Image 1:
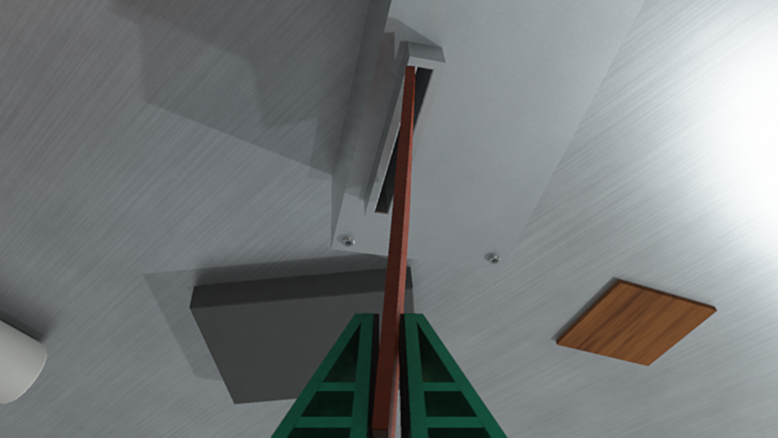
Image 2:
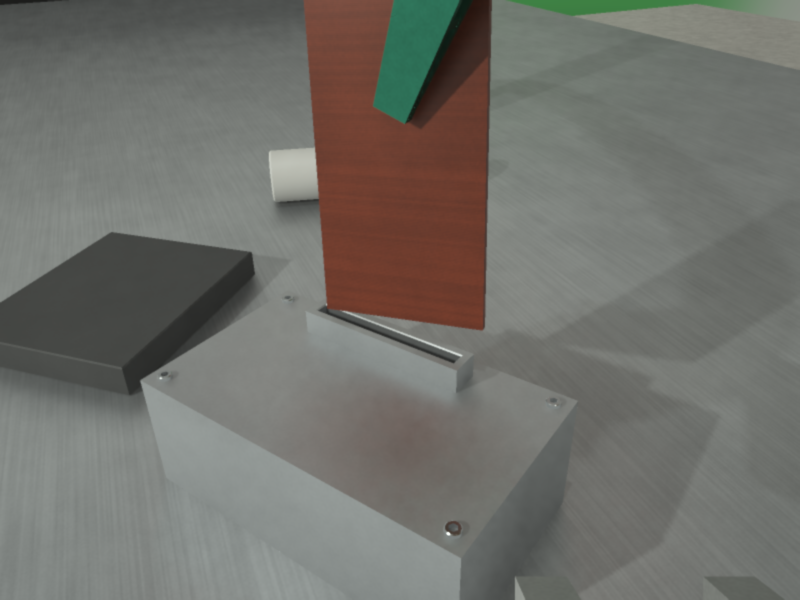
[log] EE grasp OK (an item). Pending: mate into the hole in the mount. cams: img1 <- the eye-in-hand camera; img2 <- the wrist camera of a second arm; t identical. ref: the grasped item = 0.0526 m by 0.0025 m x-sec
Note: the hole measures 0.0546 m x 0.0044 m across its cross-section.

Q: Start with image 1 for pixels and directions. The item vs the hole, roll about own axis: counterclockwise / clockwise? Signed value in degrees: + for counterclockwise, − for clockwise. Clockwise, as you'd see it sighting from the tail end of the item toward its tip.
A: 13.3
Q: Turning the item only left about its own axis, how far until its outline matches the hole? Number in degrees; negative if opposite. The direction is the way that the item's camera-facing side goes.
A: -13.3
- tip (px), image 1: (408, 144)
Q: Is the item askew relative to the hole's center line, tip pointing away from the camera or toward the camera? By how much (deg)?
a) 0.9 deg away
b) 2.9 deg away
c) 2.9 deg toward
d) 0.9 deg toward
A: c
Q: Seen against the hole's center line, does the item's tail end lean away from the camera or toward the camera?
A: away
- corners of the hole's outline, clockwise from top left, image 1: (417, 67), (432, 70), (387, 213), (374, 211)
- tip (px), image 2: (402, 317)
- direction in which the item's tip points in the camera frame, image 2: [0.03, 0.92, 0.38]
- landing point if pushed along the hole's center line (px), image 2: (403, 337)
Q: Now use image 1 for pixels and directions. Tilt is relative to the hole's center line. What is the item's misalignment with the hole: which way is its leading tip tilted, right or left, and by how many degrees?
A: Right, 7.9 degrees
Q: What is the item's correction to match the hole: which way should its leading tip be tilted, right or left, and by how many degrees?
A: Left, 7.9 degrees
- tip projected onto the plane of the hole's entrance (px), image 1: (406, 128)
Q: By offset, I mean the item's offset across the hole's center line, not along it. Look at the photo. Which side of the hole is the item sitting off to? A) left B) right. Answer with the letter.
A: B
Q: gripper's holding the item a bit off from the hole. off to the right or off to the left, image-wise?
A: to the right
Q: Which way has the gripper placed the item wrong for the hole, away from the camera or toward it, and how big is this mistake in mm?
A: Toward the camera, 6.6 mm.
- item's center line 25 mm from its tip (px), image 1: (403, 206)
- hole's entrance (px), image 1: (401, 147)
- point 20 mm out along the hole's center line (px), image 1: (406, 190)
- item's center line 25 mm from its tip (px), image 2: (400, 242)
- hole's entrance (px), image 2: (385, 331)
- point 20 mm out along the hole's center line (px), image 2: (383, 278)
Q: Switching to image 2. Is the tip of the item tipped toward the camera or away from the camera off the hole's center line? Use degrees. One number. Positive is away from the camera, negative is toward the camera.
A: -8.4
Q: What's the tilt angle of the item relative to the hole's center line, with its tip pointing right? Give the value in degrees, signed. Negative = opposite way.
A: 0.5
